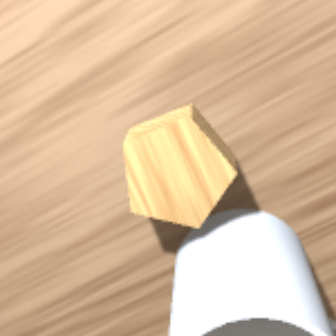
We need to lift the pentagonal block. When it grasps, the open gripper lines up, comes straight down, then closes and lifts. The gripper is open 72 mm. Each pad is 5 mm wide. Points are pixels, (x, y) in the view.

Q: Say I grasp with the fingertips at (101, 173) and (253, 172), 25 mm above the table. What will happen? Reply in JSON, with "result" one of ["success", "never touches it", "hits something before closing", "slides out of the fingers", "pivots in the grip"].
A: {"result": "success"}
